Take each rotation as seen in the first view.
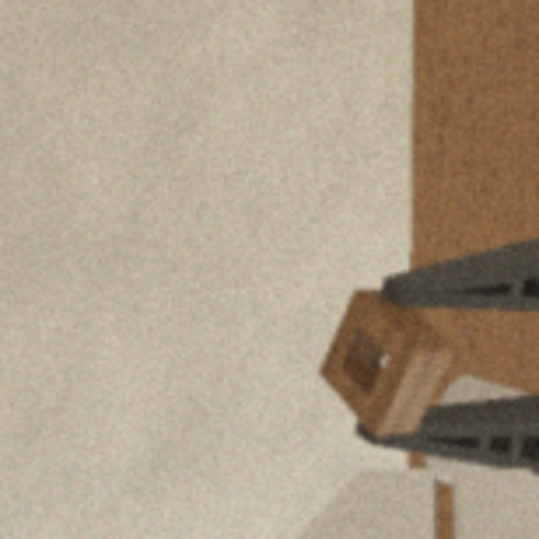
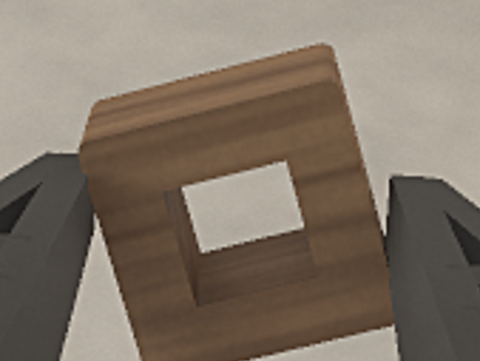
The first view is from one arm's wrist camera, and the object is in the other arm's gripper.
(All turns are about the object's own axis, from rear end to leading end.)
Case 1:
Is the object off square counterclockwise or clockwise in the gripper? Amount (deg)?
Clockwise, 19°
